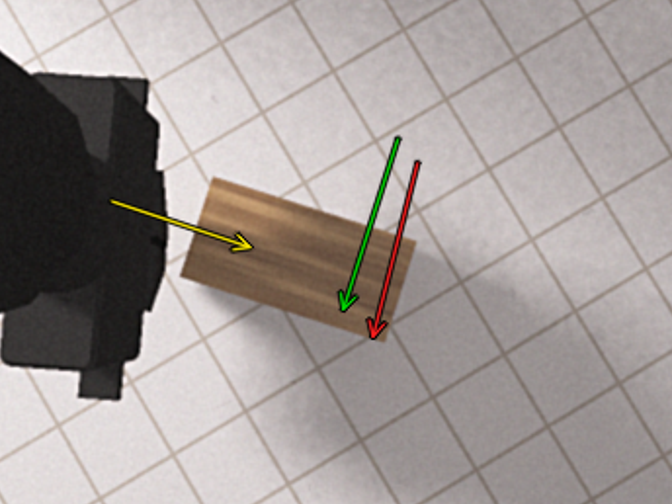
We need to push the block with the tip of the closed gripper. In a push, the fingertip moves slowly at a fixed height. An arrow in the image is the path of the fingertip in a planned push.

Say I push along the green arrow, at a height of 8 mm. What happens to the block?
It slides, and turns clockwise by about 50° (seen from above).
